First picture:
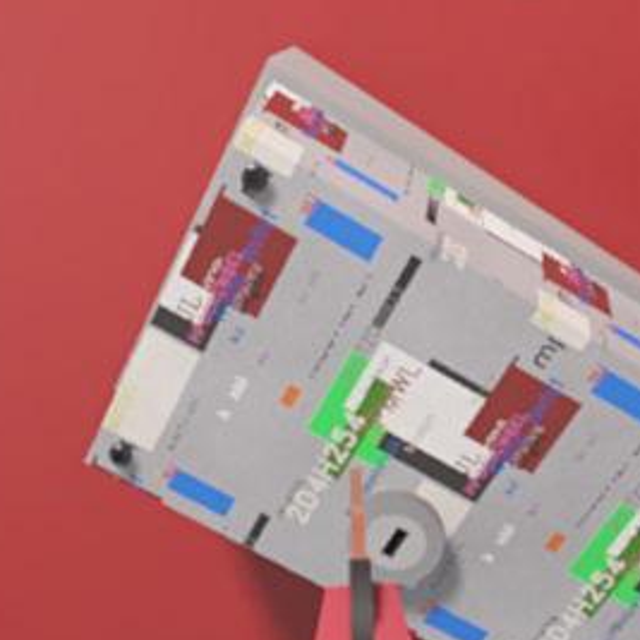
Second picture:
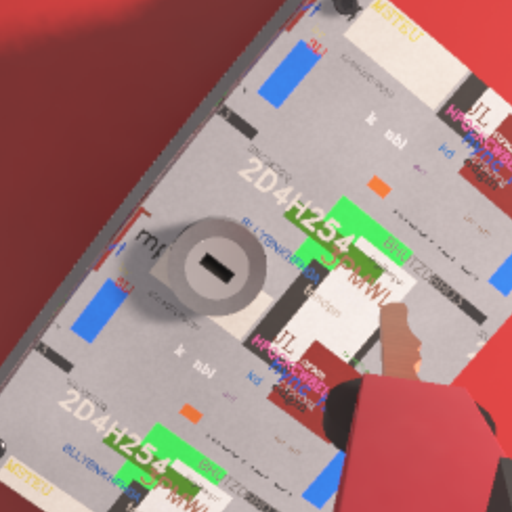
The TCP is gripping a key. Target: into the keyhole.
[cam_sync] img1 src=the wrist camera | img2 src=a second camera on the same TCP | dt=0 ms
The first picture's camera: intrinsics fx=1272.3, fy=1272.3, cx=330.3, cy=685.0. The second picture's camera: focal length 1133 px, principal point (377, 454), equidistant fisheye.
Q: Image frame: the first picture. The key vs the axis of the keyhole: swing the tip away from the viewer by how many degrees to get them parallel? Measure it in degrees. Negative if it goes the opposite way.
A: 3
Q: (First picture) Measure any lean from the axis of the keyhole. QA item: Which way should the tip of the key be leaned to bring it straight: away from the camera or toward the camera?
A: The tip should be leaned 3° away from the camera.
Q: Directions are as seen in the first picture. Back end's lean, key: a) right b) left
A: a
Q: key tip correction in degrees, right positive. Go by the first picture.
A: 7
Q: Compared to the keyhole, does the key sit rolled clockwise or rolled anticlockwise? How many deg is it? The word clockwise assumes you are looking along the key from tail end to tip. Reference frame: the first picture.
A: Anticlockwise, 31°
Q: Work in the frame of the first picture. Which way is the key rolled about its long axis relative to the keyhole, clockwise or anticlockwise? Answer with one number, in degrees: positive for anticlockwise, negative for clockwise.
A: 31
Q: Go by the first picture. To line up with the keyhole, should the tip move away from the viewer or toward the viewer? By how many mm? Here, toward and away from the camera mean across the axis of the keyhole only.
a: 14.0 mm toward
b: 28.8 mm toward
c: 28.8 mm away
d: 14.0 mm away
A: c
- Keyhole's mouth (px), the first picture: (394, 542)
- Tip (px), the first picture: (355, 473)
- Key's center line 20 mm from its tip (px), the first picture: (358, 543)
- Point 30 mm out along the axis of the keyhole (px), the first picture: (382, 628)
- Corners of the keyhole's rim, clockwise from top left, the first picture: (397, 526), (409, 532), (391, 558), (379, 552)
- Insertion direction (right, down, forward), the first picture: [0.11, -0.59, 0.80]
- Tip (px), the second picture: (397, 307)
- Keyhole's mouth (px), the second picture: (216, 268)
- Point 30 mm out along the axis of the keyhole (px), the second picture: (213, 307)
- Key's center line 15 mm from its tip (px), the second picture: (401, 341)
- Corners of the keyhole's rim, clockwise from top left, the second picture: (207, 252), (235, 273), (226, 284), (198, 263)
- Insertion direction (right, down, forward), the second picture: [-0.12, -0.37, 0.92]
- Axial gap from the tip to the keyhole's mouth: 30.1 mm
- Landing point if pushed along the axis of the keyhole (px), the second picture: (376, 269)
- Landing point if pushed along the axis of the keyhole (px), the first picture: (371, 396)
